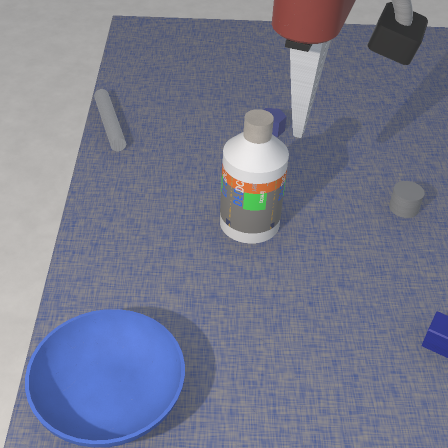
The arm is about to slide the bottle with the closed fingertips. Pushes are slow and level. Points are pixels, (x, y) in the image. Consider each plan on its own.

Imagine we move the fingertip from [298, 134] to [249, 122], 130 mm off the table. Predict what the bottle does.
It starts to tip over.

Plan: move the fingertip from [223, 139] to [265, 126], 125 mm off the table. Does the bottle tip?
Yes.
